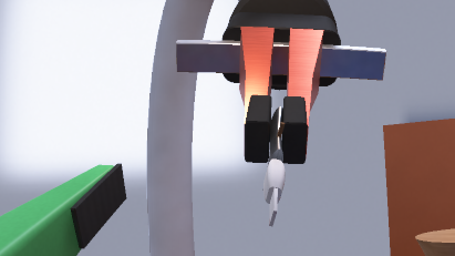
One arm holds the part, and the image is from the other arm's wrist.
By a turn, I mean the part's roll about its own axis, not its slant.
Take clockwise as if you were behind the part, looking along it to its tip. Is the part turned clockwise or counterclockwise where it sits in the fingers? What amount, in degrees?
counterclockwise, 12.4°
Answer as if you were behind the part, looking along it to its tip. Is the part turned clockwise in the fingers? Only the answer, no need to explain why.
no
